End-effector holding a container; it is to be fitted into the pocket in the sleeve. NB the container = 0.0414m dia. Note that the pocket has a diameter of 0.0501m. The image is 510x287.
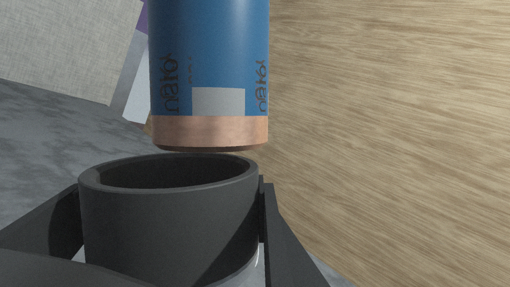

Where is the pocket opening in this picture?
(175, 166)

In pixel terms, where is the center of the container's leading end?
(211, 145)

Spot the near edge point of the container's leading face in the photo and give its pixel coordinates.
(215, 152)

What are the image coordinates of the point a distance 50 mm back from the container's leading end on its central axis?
(210, 3)

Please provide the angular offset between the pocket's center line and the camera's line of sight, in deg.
77.6°

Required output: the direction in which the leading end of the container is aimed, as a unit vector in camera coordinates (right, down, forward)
[-0.01, 0.99, 0.11]

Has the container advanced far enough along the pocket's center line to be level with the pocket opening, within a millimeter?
no

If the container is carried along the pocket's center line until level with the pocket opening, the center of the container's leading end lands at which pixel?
(212, 163)

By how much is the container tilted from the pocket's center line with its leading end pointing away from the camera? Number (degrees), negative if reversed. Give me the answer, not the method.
-2.0

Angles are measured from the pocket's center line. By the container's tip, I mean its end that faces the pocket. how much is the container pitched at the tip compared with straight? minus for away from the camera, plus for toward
+2.0°

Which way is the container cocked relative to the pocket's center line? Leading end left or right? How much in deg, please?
left, 0.8°
